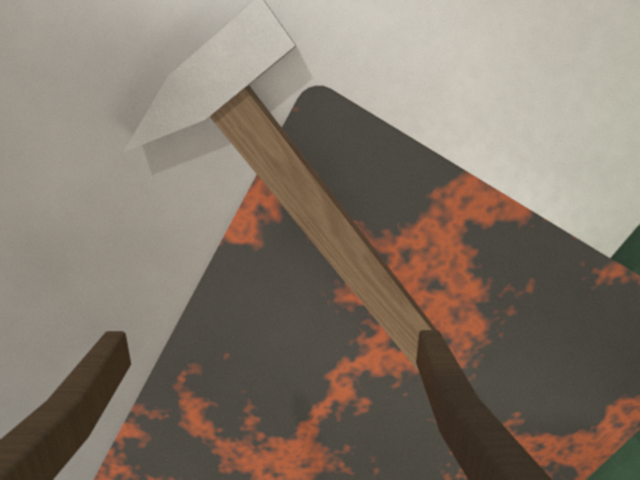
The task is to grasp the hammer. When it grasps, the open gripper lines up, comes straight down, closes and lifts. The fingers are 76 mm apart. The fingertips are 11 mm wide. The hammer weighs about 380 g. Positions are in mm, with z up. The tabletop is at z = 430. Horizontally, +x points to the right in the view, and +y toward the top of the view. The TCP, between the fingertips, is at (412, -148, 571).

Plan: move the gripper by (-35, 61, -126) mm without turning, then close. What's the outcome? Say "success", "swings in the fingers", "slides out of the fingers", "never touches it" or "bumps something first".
success
